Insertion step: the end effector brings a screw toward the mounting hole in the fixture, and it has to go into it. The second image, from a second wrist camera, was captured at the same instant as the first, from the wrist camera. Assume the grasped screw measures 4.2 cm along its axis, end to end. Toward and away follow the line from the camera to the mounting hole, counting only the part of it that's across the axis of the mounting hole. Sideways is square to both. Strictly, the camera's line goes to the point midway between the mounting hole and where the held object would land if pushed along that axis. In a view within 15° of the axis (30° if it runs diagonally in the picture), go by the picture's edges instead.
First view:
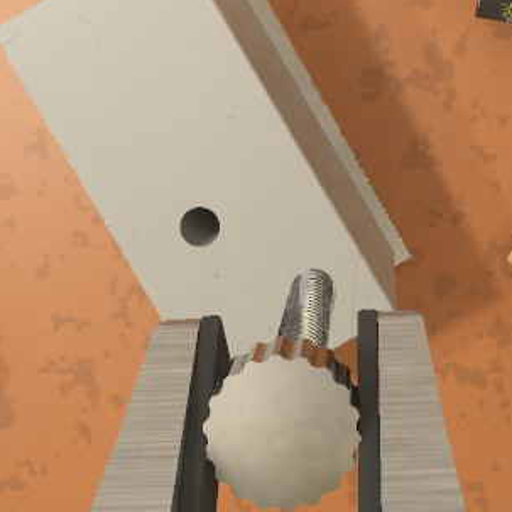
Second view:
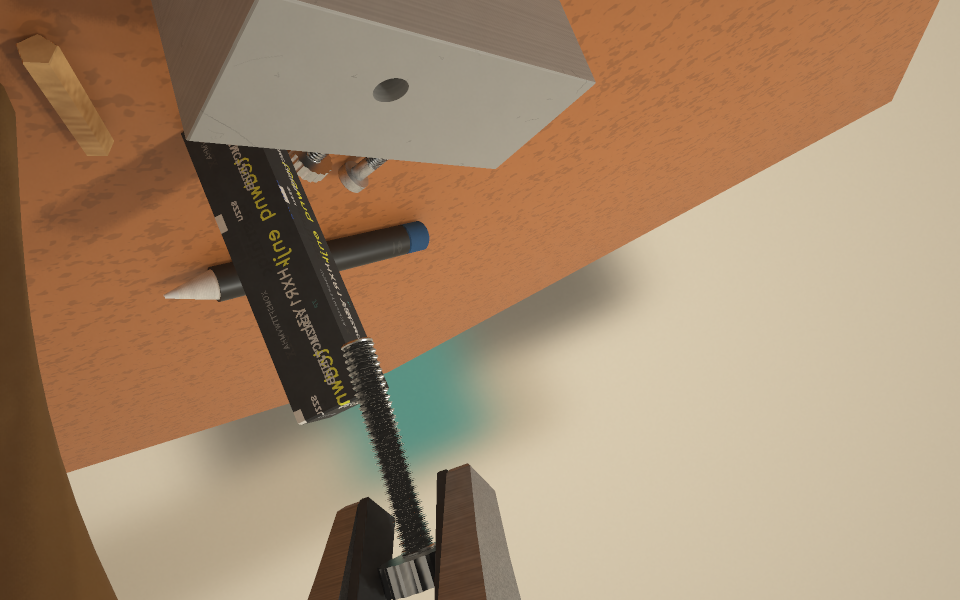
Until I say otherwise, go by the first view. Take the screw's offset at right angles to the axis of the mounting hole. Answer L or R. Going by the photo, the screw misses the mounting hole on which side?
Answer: R

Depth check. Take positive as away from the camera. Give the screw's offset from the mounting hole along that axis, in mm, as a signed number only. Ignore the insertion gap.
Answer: -11.1

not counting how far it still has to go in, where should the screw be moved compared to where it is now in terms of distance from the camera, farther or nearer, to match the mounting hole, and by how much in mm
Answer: farther, 11.1 mm

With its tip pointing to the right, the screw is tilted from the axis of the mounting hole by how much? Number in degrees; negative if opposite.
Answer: 0

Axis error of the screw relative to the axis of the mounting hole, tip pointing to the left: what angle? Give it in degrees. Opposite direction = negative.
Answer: 0
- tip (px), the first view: [313, 290]
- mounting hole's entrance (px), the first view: [199, 227]
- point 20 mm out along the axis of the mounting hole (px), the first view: [176, 259]
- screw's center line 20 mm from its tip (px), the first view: [301, 345]
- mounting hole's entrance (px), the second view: [390, 90]
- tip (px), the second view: [356, 342]
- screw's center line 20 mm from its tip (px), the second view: [389, 451]
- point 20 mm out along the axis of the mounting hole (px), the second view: [424, 185]
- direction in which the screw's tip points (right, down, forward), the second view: [-0.33, -0.92, 0.23]
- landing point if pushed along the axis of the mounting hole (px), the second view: [298, 147]
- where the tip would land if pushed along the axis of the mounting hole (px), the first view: [329, 216]
